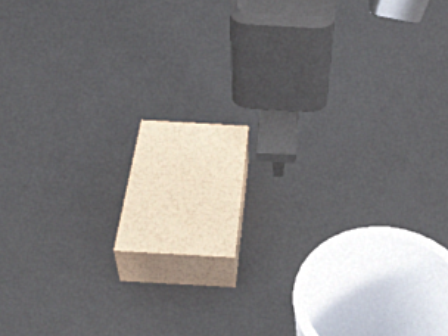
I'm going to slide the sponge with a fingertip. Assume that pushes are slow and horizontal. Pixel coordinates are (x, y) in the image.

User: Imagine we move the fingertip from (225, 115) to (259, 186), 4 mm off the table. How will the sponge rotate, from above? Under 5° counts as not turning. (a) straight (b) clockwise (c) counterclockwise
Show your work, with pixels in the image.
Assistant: In the image, it goes mostly down.
The center of mass is at (186, 200). Projected to the push's height, it's at (187, 210).
The push's line passes right of the center of mass.
Pushing down, right of the center of mass, turns it clockwise.
Answer: b
